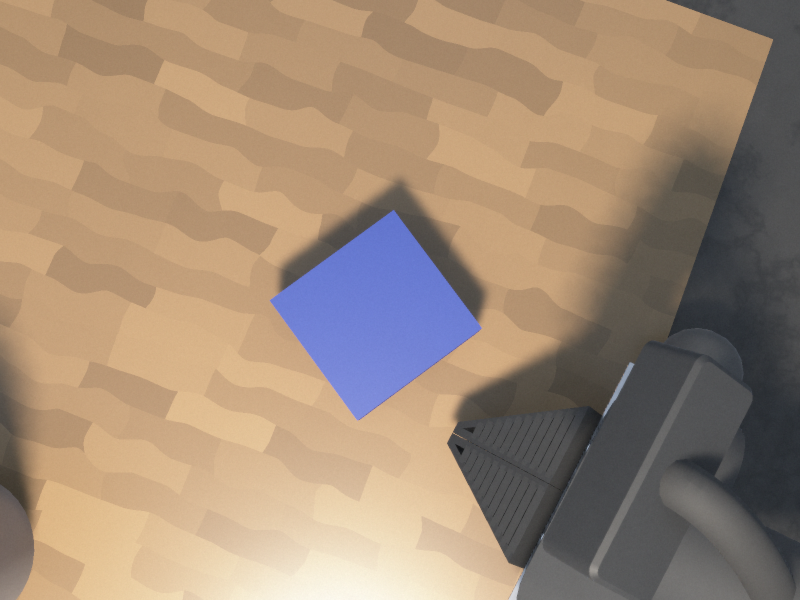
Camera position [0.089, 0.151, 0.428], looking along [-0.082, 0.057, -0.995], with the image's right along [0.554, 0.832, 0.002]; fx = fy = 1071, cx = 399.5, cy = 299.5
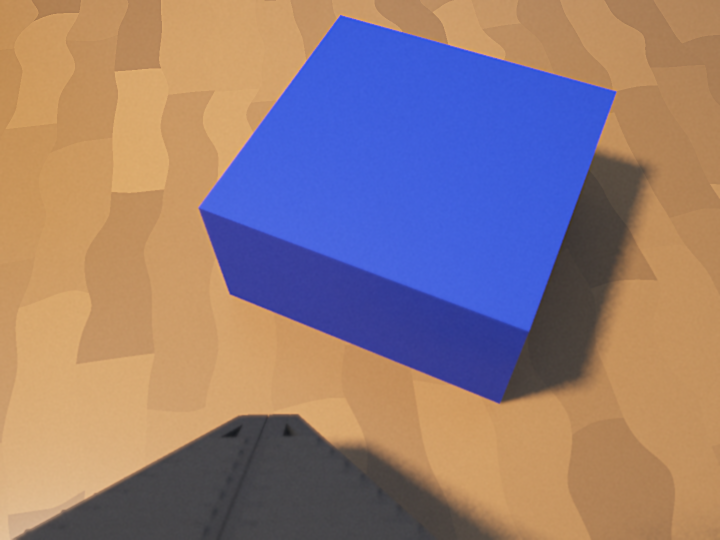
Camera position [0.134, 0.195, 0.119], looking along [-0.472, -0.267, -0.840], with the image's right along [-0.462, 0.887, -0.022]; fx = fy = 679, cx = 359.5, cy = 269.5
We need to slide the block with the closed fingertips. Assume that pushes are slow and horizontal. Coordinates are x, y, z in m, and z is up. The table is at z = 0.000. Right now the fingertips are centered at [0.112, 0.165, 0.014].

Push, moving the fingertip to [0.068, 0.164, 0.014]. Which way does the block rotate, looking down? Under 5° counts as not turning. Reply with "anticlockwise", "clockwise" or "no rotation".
no rotation

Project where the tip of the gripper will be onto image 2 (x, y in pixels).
[387, 246]
